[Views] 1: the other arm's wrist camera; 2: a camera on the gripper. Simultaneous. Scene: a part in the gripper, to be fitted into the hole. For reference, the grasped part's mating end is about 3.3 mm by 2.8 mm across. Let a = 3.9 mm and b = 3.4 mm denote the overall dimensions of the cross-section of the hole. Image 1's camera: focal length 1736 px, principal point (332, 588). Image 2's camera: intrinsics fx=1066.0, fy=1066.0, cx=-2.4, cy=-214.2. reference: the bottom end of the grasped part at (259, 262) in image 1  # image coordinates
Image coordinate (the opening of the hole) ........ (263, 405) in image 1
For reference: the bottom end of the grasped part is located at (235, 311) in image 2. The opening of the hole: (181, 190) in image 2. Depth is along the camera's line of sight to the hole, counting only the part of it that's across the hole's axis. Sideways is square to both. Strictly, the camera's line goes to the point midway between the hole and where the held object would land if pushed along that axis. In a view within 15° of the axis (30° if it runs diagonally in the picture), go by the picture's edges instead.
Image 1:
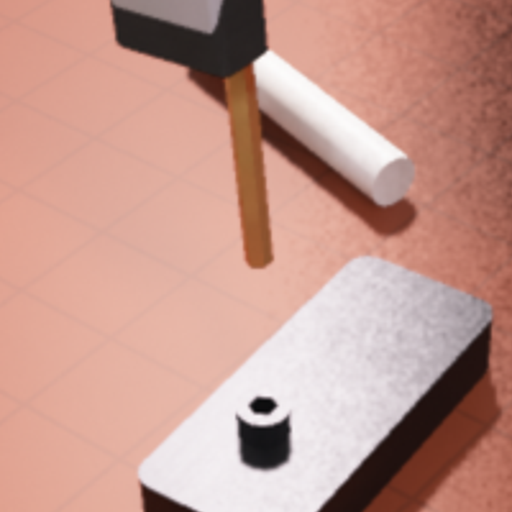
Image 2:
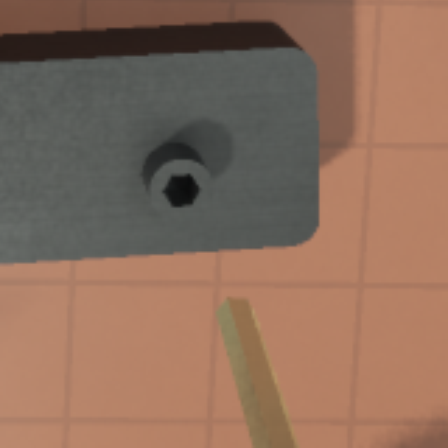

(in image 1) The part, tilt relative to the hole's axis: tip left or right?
Right
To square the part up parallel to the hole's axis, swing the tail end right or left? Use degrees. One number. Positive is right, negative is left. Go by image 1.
3
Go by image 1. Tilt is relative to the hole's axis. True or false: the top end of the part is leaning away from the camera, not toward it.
True
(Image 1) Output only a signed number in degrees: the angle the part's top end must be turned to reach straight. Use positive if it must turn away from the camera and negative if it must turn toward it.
-6
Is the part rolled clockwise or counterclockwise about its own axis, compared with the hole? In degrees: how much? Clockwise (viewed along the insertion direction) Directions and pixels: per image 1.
5° clockwise
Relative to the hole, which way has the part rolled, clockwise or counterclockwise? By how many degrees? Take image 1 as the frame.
5° clockwise
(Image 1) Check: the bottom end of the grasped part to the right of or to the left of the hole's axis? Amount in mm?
0 mm
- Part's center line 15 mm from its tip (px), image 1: (246, 138)
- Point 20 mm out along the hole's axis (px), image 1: (258, 271)
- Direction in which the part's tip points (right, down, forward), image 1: [0.06, 0.74, 0.67]
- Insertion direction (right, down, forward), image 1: [0.00, 0.66, 0.75]
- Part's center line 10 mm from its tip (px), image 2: (264, 406)
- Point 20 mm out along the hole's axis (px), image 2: (233, 303)
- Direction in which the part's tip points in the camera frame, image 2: [0.01, -0.20, 0.98]
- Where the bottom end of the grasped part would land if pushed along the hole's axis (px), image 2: (179, 189)
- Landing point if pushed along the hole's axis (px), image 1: (264, 405)
